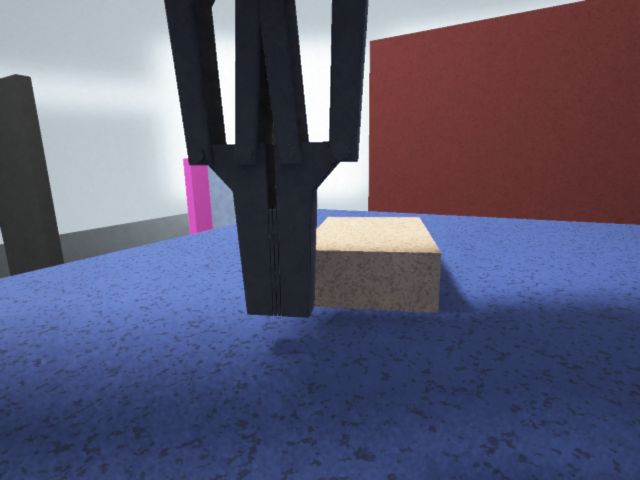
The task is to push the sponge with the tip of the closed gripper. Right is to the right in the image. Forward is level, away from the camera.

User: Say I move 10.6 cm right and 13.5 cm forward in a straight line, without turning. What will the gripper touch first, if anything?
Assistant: The sponge
